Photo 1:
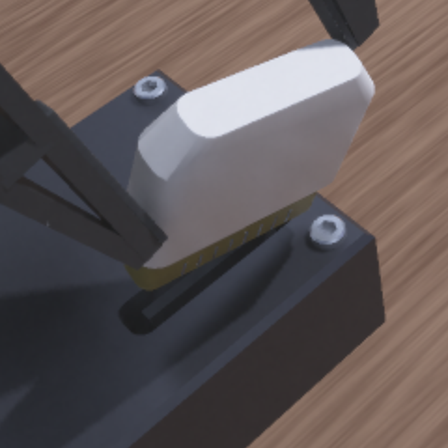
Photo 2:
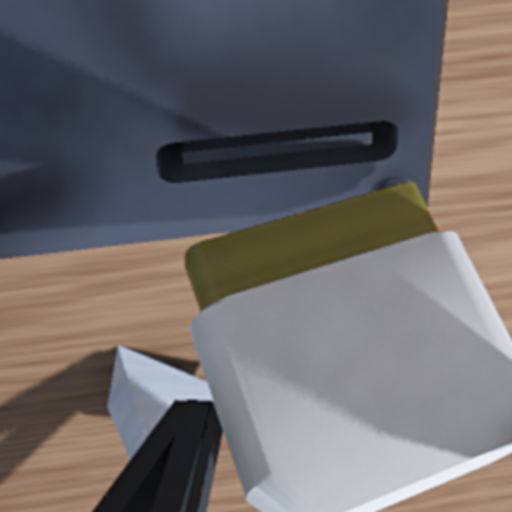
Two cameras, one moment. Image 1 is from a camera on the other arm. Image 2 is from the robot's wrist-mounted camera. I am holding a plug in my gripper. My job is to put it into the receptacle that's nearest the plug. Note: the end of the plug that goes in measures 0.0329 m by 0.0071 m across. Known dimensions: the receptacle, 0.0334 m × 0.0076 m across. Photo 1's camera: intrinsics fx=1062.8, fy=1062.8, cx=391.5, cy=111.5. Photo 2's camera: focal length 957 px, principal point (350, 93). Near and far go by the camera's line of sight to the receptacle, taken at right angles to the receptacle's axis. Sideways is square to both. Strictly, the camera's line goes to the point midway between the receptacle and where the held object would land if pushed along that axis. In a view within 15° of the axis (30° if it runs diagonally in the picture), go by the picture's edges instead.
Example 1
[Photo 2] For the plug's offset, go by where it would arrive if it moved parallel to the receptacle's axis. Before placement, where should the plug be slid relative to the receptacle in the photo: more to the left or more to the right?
It should be slid more to the left.

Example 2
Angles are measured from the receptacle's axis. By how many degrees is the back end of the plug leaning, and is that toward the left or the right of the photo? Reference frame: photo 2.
11°, toward the right.

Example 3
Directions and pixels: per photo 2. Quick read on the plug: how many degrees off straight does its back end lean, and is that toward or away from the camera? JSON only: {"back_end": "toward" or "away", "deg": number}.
{"back_end": "away", "deg": 18}

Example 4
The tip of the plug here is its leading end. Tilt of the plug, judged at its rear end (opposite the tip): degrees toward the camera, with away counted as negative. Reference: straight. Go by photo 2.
-18°

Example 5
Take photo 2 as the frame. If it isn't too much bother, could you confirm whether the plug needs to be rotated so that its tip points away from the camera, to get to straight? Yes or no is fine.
Yes

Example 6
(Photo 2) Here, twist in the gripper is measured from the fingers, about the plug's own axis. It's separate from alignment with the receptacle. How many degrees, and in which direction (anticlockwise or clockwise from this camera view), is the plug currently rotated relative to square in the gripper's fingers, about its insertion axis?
12°, clockwise

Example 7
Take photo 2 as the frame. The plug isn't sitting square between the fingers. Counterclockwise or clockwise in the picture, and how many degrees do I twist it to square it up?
Counterclockwise, 12°

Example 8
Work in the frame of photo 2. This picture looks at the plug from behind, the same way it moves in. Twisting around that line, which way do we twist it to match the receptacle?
Counterclockwise.

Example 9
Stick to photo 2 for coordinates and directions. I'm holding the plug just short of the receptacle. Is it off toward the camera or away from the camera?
It's off away from the camera.

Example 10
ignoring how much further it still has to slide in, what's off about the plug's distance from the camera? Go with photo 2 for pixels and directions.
it's too far
